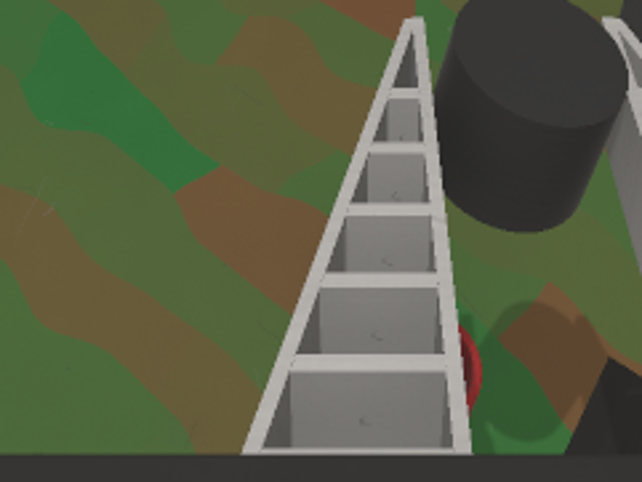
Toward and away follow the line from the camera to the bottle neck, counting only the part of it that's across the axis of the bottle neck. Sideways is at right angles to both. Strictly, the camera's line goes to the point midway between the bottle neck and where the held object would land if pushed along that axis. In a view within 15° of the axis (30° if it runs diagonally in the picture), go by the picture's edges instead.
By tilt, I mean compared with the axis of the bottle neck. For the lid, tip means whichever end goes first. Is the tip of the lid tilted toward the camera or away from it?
toward
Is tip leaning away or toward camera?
toward
